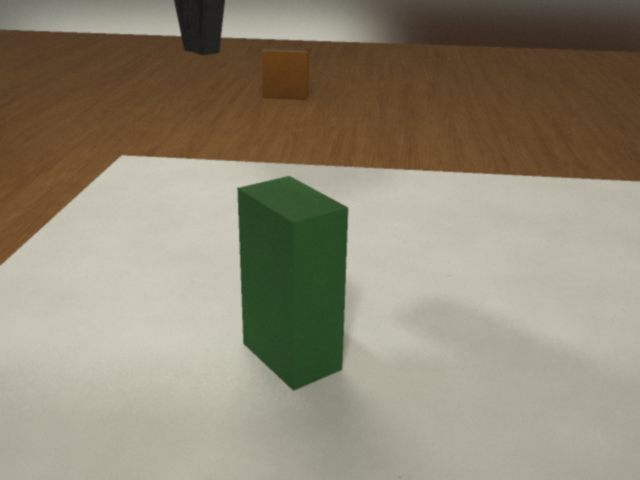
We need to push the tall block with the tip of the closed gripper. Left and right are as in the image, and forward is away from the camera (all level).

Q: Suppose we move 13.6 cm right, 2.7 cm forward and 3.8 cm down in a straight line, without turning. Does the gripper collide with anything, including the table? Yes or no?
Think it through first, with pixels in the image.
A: Path of the gripper's tip: (201, 51) to (508, 129)
Height above the table: 16.0 cm to 12.2 cm
Nothing is in the way.
Answer: No
